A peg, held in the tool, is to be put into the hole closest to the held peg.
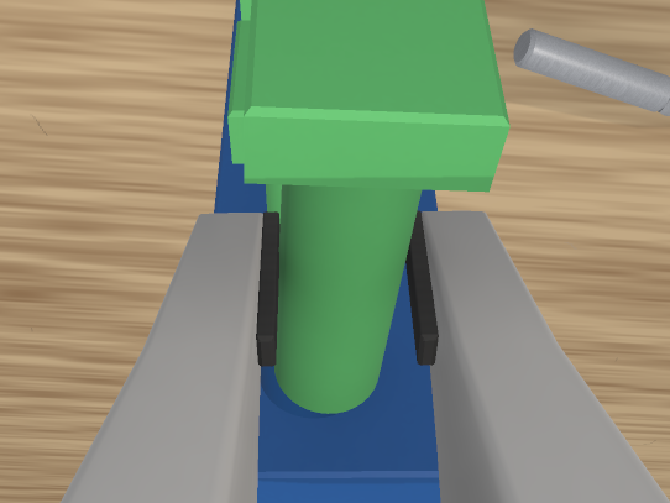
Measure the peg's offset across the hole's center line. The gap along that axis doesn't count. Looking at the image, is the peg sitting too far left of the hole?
No
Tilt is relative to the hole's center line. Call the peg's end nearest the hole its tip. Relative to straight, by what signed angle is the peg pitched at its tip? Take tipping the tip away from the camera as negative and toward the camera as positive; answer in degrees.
-4.4°
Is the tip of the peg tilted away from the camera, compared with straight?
Yes
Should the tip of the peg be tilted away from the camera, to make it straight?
No
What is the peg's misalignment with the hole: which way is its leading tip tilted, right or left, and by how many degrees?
Left, 3.7 degrees
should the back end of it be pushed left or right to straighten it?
left
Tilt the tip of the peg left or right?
Right
